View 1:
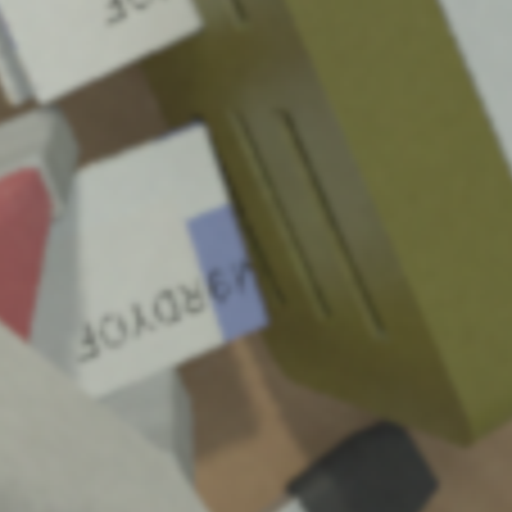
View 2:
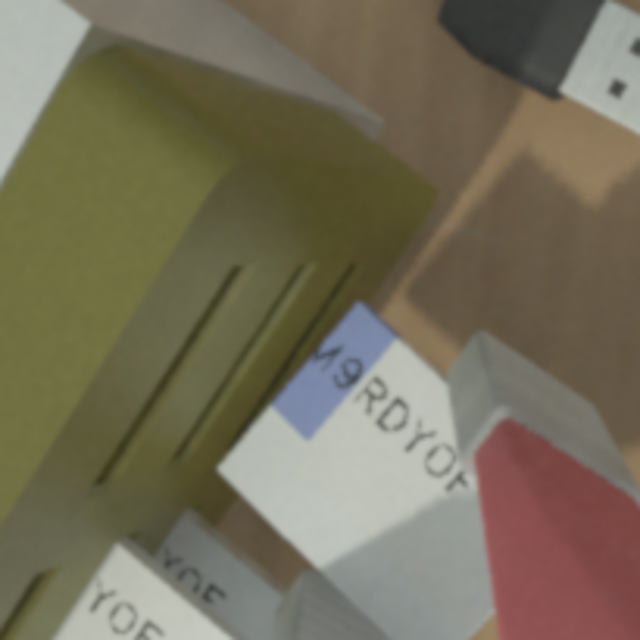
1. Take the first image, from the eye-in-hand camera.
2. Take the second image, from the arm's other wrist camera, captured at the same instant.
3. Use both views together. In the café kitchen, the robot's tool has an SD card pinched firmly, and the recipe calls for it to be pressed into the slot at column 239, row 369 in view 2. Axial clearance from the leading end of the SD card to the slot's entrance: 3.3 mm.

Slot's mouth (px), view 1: [281, 218]
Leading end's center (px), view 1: [232, 223]
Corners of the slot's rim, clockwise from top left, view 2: [298, 269], [311, 269], [183, 461], [168, 467]
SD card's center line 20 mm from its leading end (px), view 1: [73, 289]
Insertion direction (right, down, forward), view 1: [0.86, -0.42, 0.29]
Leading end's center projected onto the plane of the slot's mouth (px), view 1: [257, 210]
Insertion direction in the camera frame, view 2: [-0.79, -0.60, 0.12]
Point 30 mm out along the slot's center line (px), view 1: [41, 345]
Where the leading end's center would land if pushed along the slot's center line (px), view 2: [266, 367]

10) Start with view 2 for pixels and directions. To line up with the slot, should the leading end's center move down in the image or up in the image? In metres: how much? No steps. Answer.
Down, 0.0019 m

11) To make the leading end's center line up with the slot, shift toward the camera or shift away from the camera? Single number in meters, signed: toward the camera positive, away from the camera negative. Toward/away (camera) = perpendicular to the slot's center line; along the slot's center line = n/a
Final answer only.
0.0064

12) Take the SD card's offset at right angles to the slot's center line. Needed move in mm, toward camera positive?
6.4 mm
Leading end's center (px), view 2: [289, 385]
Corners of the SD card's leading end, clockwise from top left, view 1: [197, 124], [204, 124], [268, 322], [260, 319]
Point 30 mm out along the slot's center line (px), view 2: [472, 555]

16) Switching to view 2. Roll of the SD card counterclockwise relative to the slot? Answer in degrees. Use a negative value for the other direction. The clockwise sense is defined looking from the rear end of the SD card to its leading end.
-4
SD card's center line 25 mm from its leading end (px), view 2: [459, 548]
